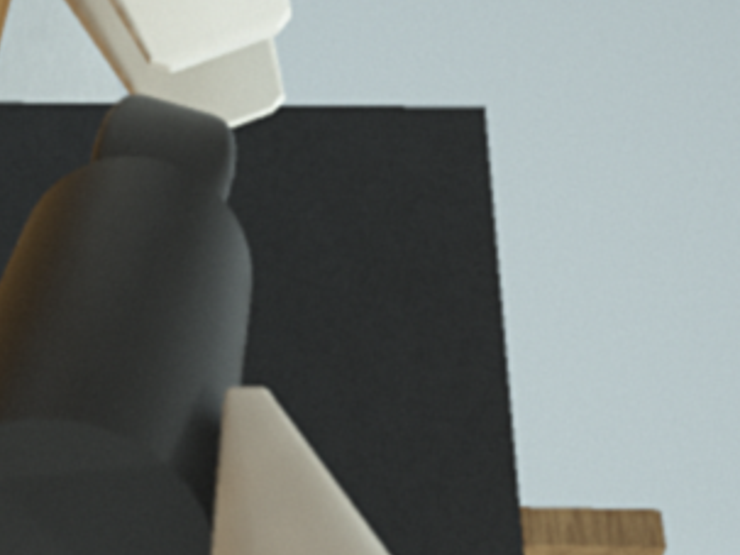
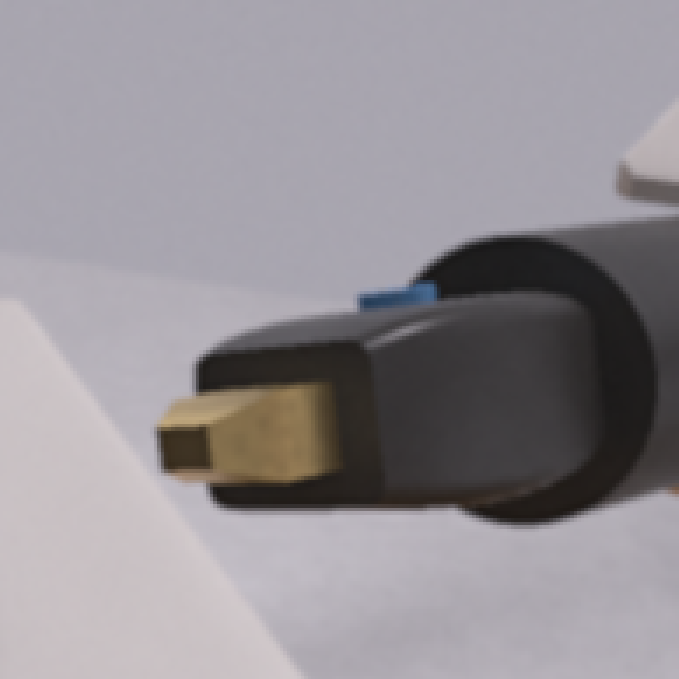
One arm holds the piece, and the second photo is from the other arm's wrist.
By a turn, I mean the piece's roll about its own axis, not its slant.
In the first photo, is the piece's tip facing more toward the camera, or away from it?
Away

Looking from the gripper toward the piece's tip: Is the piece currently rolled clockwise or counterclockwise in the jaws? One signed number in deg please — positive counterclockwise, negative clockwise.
-15.6

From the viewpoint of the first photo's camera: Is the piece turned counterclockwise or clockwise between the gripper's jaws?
Clockwise

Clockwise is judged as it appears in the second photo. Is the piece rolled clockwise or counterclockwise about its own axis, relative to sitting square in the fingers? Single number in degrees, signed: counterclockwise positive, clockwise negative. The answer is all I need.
15.6

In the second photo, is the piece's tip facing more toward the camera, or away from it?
Toward
